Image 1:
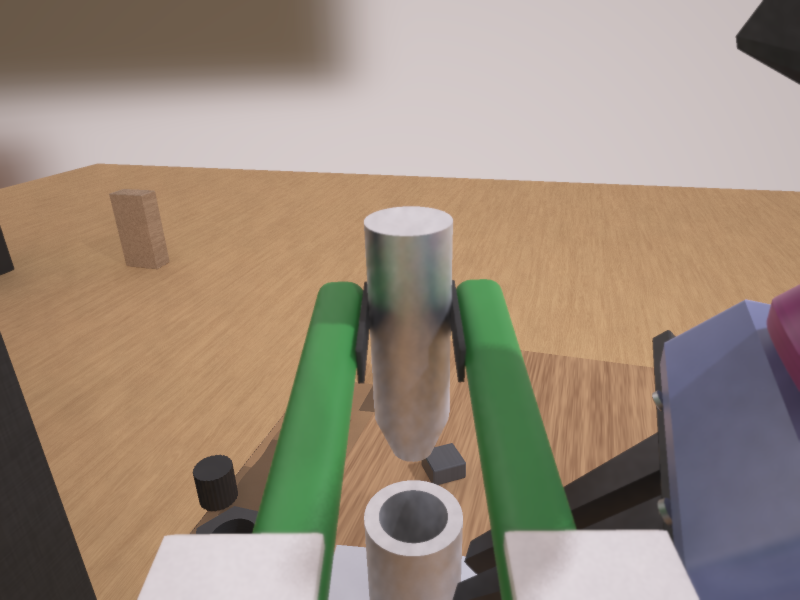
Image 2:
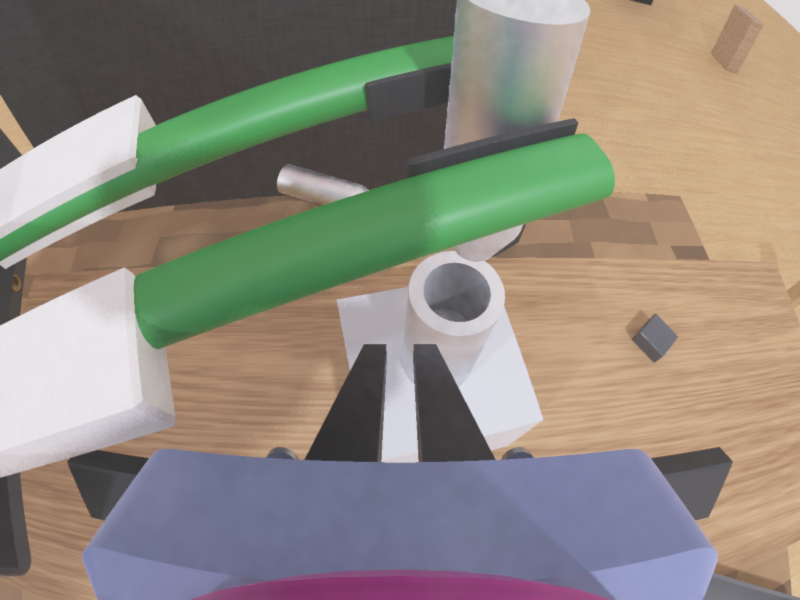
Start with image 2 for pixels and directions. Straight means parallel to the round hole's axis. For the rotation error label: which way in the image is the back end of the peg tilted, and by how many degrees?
Left, 2°
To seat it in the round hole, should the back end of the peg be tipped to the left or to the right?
right
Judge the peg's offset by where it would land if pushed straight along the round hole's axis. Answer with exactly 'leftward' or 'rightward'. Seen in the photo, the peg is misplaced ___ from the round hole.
rightward
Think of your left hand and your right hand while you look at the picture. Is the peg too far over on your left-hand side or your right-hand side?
It's too far over on the right-hand side.
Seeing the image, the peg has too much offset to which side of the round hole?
The right
